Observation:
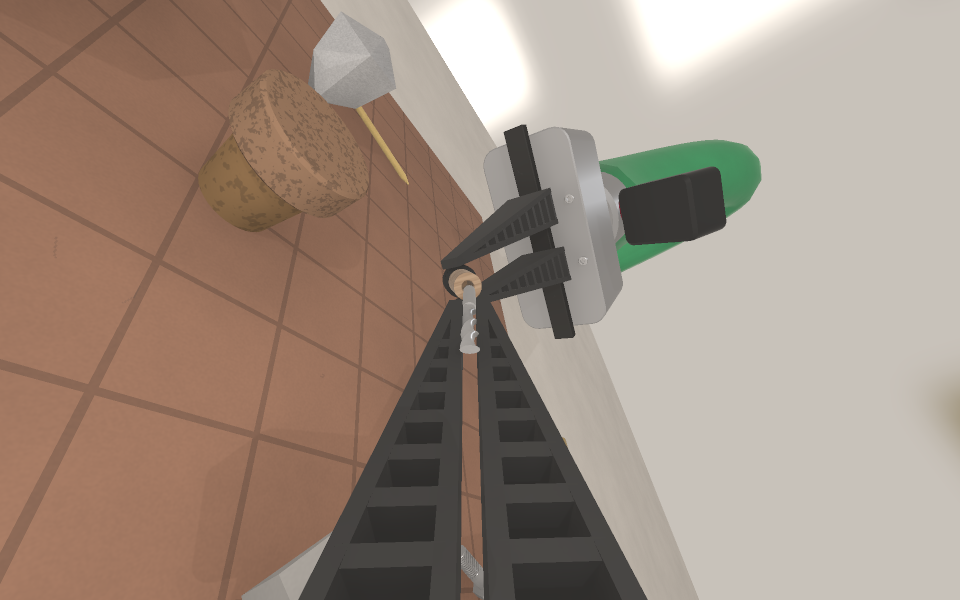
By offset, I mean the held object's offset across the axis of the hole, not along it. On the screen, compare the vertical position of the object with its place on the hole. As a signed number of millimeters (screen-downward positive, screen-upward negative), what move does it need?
-1.1 mm

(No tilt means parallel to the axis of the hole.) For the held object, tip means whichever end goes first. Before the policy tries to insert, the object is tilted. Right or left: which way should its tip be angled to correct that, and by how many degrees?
Left, 9 degrees

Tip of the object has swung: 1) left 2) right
2

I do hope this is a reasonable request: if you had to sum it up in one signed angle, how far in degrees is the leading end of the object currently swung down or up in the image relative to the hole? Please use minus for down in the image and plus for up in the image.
+3°

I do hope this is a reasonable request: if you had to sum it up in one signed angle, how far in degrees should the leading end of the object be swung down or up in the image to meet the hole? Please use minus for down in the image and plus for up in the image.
-3°
